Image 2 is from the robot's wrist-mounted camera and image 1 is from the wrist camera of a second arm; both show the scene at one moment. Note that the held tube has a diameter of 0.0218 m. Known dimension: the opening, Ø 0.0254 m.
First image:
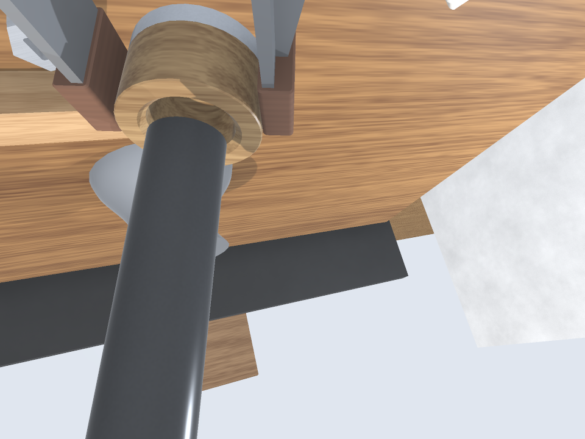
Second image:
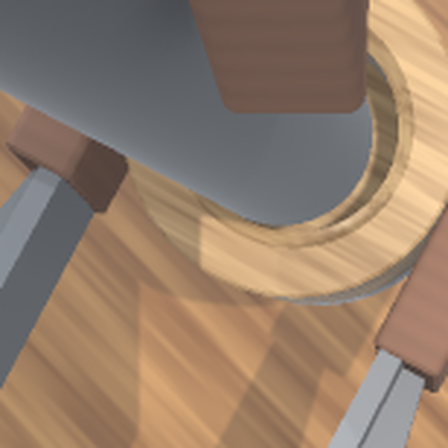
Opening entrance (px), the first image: (190, 131)
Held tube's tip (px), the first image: (187, 141)
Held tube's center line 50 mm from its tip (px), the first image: (160, 324)
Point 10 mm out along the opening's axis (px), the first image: (186, 161)
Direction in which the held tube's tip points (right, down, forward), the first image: [0.02, -0.92, 0.38]
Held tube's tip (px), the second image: (281, 132)
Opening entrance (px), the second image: (292, 124)
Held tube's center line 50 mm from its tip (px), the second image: (202, 59)
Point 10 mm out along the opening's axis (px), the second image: (280, 113)
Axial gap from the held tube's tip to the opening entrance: 4.5 mm
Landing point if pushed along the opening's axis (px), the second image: (286, 137)
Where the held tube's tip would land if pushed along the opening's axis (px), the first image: (189, 127)
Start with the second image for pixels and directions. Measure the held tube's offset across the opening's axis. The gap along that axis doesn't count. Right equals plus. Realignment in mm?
0.8 mm
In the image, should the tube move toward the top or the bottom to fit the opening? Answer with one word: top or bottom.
top
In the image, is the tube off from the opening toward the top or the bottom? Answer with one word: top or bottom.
bottom
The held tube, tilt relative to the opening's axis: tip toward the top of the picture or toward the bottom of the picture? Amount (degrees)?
Down, 0.1 degrees
